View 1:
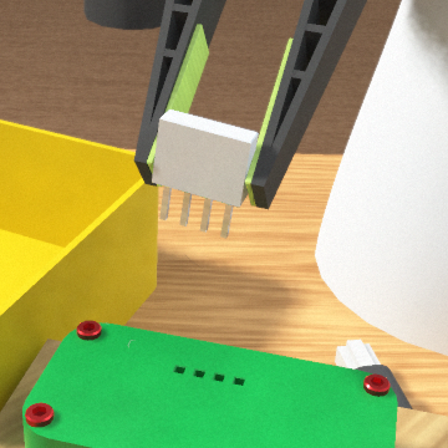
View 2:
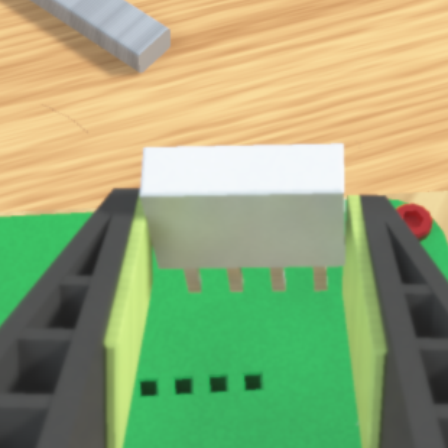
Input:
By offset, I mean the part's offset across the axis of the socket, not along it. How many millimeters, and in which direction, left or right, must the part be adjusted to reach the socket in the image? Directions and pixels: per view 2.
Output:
7 mm, left
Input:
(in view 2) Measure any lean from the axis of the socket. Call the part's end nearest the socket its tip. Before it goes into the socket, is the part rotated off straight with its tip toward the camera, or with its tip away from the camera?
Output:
It's rotated with its tip away from the camera.
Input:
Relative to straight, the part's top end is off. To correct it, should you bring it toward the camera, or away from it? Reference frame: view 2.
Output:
away
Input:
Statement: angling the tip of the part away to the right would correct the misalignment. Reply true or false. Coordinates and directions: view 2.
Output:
false
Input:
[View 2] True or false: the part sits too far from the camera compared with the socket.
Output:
False
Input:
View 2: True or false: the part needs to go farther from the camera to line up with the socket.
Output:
True
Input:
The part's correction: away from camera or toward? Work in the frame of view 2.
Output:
Away from the camera.
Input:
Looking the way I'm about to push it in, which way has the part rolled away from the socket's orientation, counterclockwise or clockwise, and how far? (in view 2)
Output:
Clockwise, 5°.
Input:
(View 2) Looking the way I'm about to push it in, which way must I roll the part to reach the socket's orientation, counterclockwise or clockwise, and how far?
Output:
Counterclockwise, 5°.
